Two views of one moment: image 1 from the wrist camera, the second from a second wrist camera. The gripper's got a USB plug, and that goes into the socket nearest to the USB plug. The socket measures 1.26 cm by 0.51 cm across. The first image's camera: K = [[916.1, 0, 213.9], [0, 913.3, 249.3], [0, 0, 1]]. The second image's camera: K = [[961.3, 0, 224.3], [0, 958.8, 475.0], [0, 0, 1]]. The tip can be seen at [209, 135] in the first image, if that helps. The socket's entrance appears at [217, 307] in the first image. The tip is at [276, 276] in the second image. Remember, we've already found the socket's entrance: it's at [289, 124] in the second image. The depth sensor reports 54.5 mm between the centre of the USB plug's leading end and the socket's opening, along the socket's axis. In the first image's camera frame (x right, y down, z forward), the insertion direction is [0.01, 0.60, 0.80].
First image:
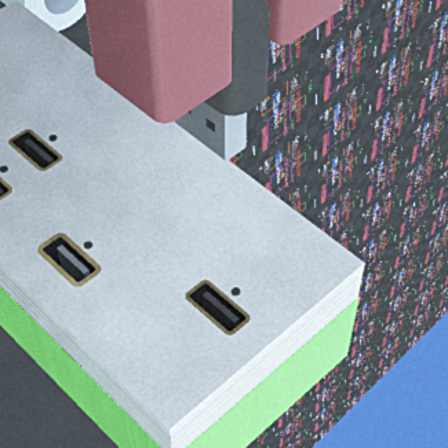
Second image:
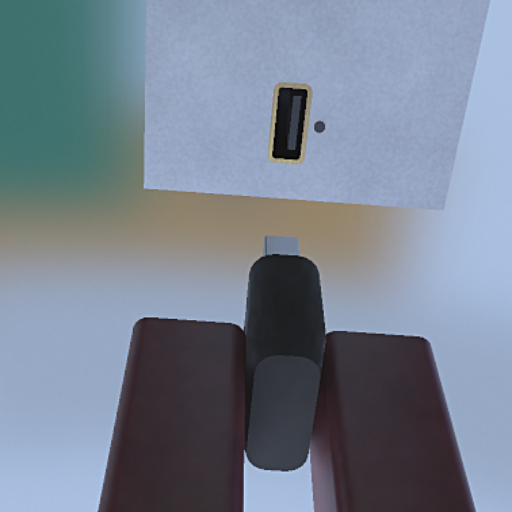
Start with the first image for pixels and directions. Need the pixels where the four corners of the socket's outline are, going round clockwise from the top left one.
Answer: [187, 296], [205, 282], [247, 318], [229, 332]
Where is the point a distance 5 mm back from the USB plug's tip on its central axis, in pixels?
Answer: [209, 112]
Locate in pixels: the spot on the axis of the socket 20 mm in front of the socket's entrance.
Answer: [216, 248]
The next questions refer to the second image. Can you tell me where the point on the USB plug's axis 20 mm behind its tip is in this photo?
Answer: [279, 355]
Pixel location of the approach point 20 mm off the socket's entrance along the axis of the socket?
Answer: [293, 167]
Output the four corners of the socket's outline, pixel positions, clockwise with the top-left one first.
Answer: [278, 87], [308, 89], [299, 160], [271, 158]
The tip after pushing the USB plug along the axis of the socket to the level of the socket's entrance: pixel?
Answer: [271, 134]
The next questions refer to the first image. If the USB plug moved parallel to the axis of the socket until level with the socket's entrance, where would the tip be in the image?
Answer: [213, 321]
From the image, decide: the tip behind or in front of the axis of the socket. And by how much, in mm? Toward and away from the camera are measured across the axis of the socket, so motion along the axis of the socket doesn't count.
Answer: 3.5 mm in front
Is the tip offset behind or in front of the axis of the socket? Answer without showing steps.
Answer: in front
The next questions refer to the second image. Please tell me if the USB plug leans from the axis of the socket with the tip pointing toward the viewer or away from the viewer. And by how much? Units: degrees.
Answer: 0°
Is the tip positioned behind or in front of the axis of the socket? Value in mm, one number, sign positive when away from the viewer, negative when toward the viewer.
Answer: 1.4
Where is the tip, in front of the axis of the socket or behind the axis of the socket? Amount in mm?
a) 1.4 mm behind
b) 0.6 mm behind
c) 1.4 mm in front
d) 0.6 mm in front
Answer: a
